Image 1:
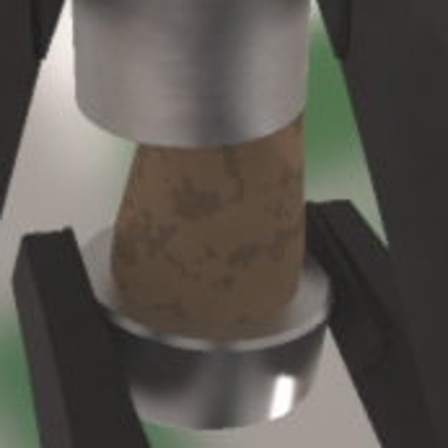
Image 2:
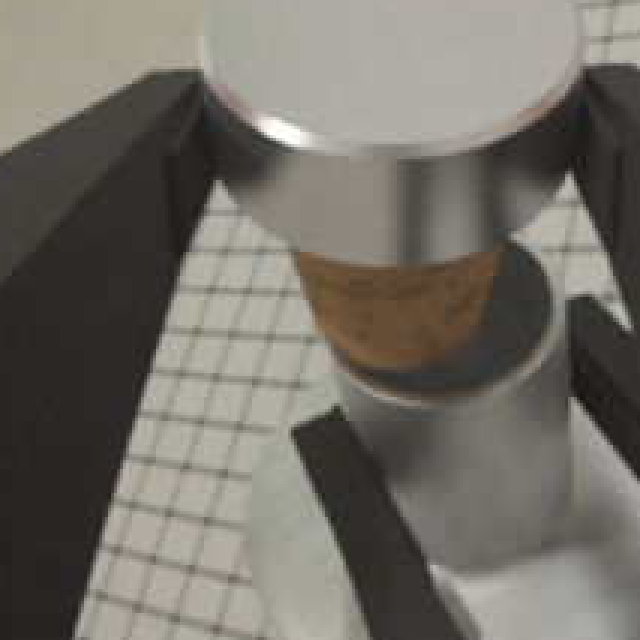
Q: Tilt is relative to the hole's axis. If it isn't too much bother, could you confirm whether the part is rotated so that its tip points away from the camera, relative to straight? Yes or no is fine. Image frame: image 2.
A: Yes
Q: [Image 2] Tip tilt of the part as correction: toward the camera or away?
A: As correction, the tip should be tilted 2° toward the camera.
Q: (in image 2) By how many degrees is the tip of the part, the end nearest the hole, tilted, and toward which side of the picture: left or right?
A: 7° to the left
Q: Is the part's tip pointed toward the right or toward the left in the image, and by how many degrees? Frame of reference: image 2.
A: Toward the left, 7°
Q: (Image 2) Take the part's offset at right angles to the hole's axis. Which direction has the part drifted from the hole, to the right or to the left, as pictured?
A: It has drifted to the left.
